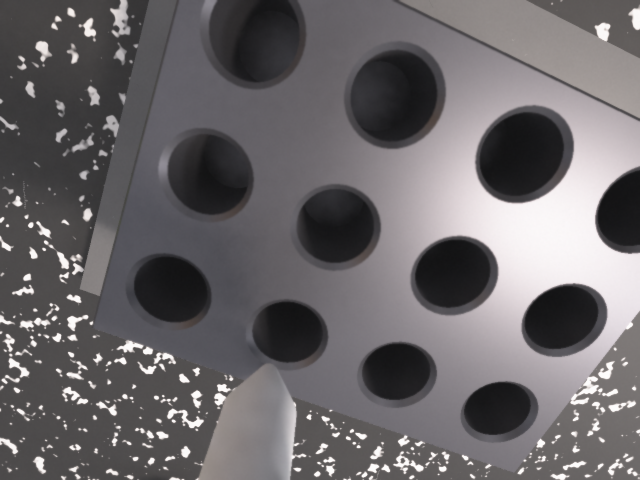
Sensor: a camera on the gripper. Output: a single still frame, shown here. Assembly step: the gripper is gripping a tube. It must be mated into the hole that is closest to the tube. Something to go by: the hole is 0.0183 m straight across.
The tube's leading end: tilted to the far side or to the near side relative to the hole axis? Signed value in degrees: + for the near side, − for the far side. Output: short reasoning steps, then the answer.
If it were straight, the tube would be seen about 38° from end-on
It's seen about 39° from end-on
Its rear end leans 39 - 38 = 1° to the far side, so its leading end points to the near side
Final answer: 1
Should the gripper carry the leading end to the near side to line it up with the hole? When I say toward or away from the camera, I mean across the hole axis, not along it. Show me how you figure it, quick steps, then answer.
Leading end at (269, 370), hole at (287, 336)
Gap along the axis ≈ 1.6 mm
Pushed straight in, it lands at (269, 366)
Its miss has a component of 32.8 px to the far side
Scale that way ≈ 3.27 px/mm
Offset = 32.8 / 3.27 = 10.0 mm
Final answer: yes
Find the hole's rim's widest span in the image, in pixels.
72 px
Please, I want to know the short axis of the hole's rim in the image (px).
61 px
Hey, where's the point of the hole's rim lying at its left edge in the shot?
(251, 329)
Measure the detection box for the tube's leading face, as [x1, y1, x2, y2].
[261, 363, 276, 376]
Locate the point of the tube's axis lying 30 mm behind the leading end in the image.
(246, 471)
